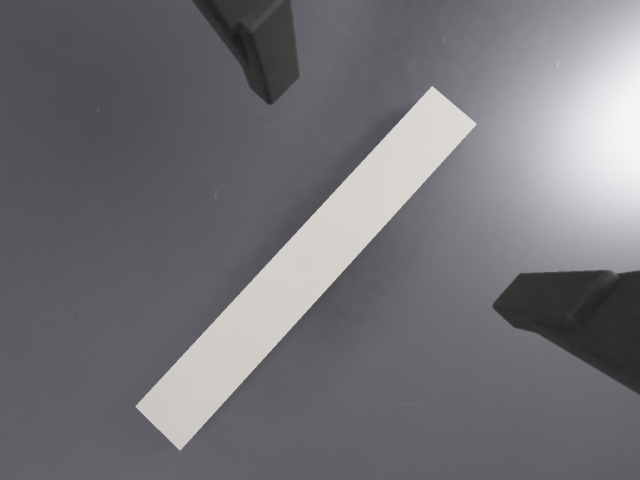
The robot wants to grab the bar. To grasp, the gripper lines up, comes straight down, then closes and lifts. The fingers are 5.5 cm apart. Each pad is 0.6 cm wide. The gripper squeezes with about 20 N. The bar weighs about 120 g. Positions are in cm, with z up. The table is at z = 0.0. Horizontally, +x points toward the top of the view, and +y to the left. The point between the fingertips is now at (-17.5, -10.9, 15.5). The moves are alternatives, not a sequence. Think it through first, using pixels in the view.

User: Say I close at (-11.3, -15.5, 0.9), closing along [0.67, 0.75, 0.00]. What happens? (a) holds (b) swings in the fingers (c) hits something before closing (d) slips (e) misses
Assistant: Open fingertips: (392, 106) and (468, 169)
Their height above the table: 0.9 cm
Way in: clear.
The fingers overlap it by 1.0 cm from their tips.
Width at the pads: 3.1 cm
Once gripped, the pads press on it head-on.
Weight: about 120 g
Center of mass: (311, 261), 9.6 cm horizontally from the middle of where it's gripped
The pads can hold that.
Answer: a

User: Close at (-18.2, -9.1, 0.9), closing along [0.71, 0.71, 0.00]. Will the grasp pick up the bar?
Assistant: Open fingertips: (279, 224) and (351, 296)
Their height above the table: 0.9 cm
Way in: clear.
The fingers overlap it by 0.9 cm from their tips.
Width at the pads: 3.1 cm
Once gripped, the pads press on it head-on.
Weight: about 120 g
Center of mass: (311, 261), 0.2 cm horizontally from the middle of where it's gripped
The pads can hold that.
Answer: Yes.

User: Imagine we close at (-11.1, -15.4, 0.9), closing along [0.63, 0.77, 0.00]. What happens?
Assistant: Open fingertips: (388, 104) and (466, 164)
Their height above the table: 0.9 cm
Way in: clear.
The fingers overlap it by 1.0 cm from their tips.
Width at the pads: 3.1 cm
Once gripped, the pads press on it head-on.
Weight: about 120 g
Center of mass: (311, 261), 9.6 cm horizontally from the middle of where it's gripped
The pads can hold that.
Answer: It's held firmly, and lifts cleanly.

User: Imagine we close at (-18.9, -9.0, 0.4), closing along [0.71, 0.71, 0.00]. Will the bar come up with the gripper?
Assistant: Open fingertips: (278, 239) and (348, 310)
Their height above the table: 0.4 cm
Way in: clear.
The fingers overlap it by 1.4 cm from their tips.
Width at the pads: 3.1 cm
Once gripped, the pads press on it head-on.
Weight: about 120 g
Center of mass: (311, 261), 0.5 cm horizontally from the middle of where it's gripped
The pads can hold that.
Answer: Yes.
